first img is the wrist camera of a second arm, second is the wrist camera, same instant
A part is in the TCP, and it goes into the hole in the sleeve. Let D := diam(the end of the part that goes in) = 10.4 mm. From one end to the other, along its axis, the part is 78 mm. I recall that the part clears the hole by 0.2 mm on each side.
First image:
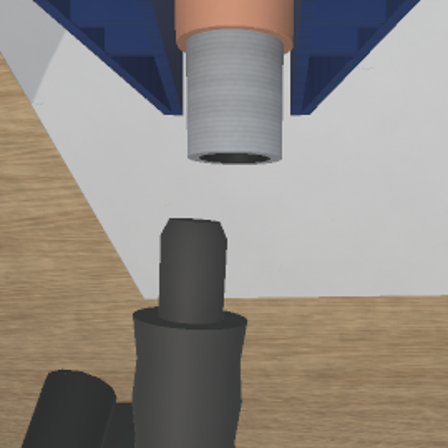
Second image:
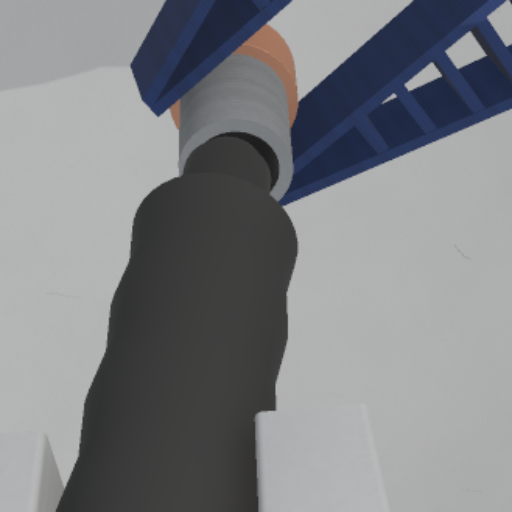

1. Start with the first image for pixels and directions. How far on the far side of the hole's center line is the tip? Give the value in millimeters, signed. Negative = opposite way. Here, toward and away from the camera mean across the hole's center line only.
-3
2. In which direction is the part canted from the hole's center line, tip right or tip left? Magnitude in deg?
3 degrees right
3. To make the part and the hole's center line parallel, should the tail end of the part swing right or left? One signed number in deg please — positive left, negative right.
-3
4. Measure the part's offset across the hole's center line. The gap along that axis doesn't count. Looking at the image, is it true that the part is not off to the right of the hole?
Yes
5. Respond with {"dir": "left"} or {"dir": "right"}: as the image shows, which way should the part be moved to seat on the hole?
{"dir": "right"}
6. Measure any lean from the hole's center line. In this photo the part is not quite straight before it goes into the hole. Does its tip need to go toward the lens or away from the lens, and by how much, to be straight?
Away from the lens, 6°
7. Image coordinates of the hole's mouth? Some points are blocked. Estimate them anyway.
[234, 158]
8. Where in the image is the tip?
[194, 220]
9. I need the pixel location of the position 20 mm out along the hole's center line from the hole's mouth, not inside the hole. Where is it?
[234, 288]
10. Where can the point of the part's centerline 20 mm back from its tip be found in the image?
[189, 347]
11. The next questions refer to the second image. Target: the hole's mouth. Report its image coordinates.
[236, 169]
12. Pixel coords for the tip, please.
[229, 165]
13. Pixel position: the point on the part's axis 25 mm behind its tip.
[203, 302]
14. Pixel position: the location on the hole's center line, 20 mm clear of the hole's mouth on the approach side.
[239, 267]
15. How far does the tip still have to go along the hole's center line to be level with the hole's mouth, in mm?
9 mm
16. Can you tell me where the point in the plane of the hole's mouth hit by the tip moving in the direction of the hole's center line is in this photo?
[228, 121]
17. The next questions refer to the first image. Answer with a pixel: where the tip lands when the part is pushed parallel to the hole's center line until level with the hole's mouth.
[193, 154]
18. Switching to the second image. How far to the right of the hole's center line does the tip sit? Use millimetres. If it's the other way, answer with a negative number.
-1
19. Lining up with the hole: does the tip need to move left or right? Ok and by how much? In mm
1 mm right
